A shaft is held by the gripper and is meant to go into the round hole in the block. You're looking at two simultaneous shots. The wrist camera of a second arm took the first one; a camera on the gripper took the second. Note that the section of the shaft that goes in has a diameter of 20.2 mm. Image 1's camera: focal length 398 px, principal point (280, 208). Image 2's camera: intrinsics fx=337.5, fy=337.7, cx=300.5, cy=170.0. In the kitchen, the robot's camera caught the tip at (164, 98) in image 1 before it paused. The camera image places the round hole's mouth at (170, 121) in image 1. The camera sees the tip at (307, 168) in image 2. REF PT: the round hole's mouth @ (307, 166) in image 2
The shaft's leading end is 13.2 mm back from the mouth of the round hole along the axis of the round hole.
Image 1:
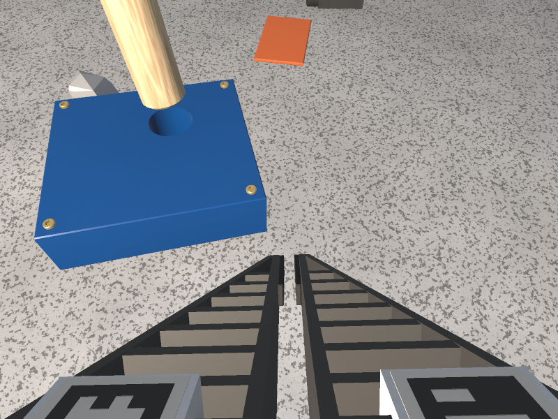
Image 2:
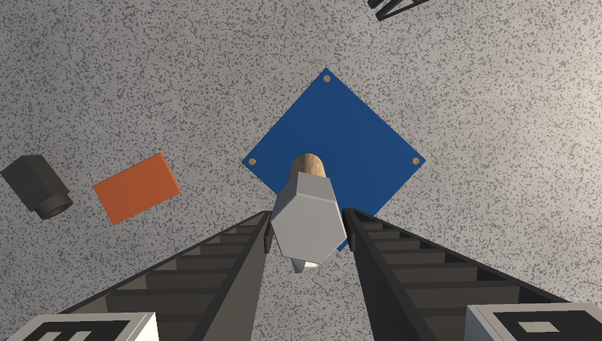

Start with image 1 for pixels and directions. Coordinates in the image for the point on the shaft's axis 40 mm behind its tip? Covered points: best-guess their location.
(132, 9)
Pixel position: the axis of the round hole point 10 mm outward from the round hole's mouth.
(166, 104)
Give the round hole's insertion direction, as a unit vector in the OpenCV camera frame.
[-0.02, 0.60, 0.80]
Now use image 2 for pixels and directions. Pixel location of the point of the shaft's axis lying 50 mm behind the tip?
(307, 189)
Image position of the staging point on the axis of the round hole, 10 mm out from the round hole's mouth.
(307, 167)
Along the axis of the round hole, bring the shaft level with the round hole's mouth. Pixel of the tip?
(307, 167)
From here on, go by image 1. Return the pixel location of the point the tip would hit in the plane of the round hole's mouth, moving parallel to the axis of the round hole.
(170, 121)
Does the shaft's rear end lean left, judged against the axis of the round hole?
yes
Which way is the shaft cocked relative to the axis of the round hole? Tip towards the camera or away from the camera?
towards
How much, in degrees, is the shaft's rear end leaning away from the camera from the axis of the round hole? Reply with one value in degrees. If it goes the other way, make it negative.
6
